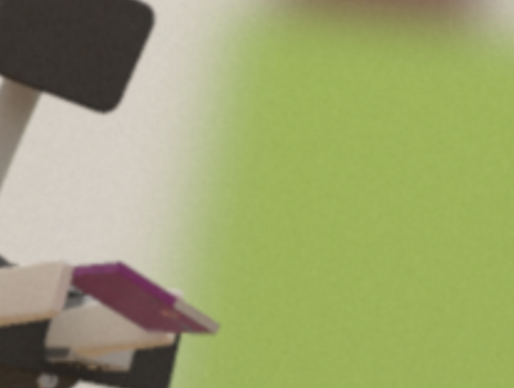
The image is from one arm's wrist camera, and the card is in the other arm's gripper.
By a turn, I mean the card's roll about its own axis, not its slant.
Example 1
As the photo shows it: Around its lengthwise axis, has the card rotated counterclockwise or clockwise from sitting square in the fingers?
Clockwise
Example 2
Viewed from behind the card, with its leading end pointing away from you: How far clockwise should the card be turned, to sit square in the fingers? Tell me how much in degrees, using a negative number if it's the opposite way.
15.7
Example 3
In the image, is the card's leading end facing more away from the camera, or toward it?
Toward
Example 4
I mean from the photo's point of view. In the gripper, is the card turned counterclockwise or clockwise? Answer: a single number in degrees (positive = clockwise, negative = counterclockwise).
15.7
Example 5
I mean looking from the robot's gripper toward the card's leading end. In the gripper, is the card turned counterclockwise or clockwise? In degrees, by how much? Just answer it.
Counterclockwise, 15.7°
